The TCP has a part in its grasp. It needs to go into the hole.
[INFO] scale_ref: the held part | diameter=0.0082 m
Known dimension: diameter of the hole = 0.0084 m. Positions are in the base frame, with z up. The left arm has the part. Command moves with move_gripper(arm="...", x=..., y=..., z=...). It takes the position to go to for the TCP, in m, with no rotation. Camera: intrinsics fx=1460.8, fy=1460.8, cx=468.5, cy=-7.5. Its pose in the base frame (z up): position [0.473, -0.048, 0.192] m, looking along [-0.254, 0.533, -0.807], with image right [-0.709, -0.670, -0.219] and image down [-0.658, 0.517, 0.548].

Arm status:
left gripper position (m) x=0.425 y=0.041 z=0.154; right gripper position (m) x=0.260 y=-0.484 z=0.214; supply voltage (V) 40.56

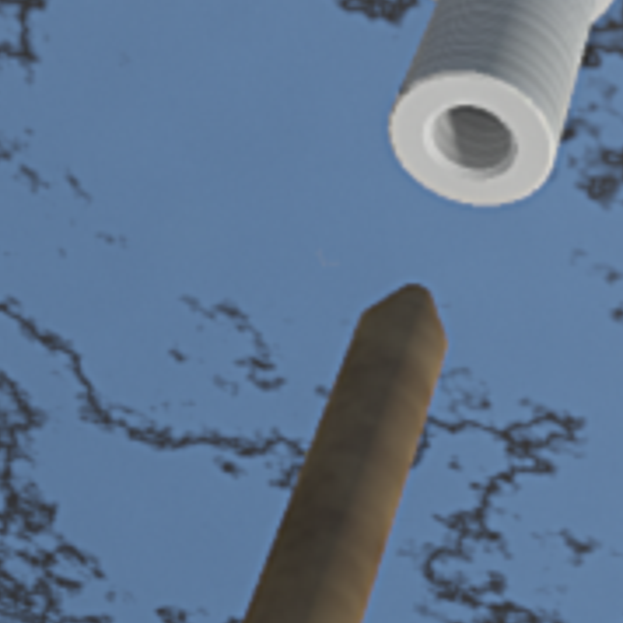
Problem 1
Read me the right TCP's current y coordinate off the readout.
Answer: -0.484 m
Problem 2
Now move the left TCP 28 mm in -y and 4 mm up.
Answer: move_gripper(arm="left", x=0.425, y=0.013, z=0.158)
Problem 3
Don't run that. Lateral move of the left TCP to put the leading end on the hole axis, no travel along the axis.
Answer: move_gripper(arm="left", x=0.425, y=0.041, z=0.154)
